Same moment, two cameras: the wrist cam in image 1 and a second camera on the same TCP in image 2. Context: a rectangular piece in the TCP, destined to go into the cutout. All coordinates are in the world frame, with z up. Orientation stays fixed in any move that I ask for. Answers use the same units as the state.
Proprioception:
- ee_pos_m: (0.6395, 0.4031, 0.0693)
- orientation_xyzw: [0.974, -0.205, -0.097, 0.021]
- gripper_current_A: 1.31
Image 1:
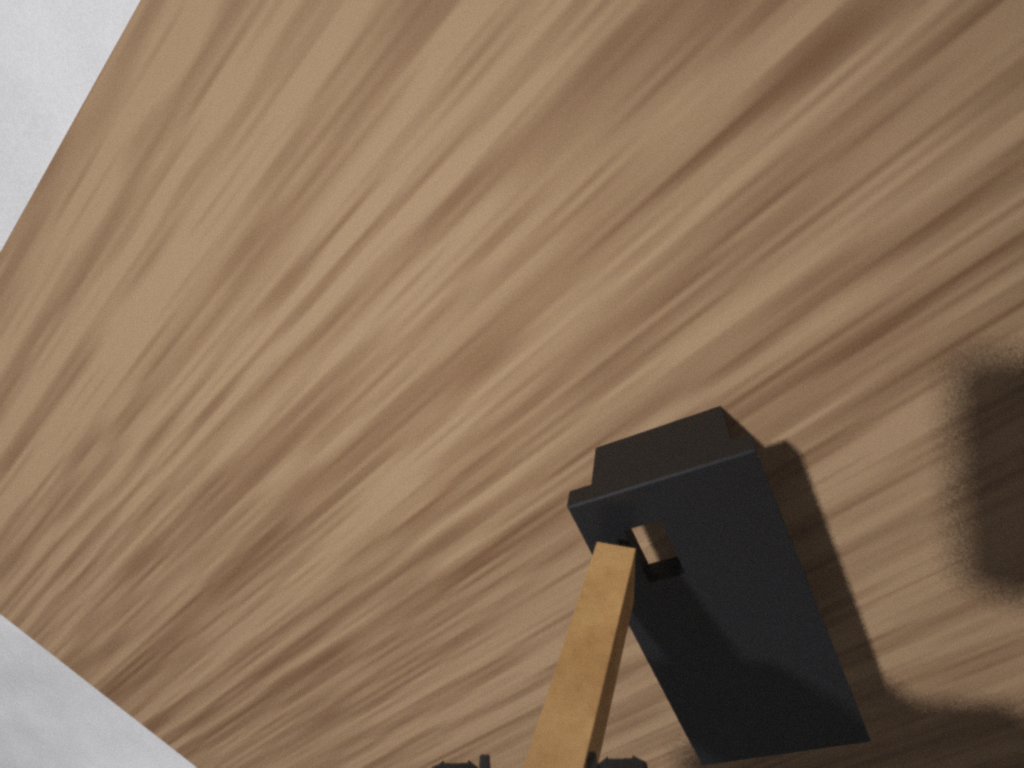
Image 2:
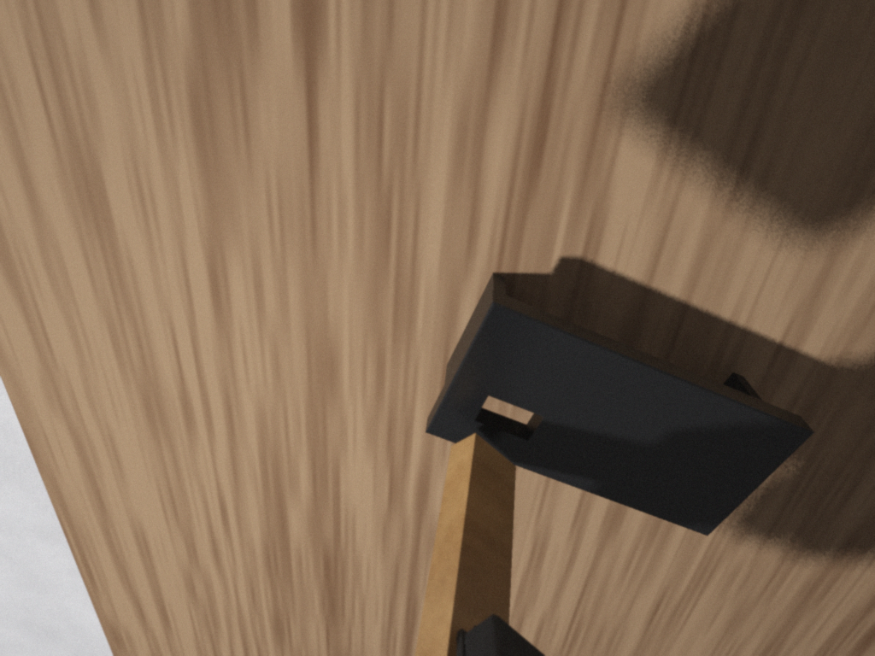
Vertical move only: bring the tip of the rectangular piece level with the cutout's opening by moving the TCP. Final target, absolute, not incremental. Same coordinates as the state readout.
(0.6395, 0.4031, 0.0629)
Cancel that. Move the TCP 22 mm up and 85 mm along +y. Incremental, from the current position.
(0.0000, 0.0850, 0.0220)
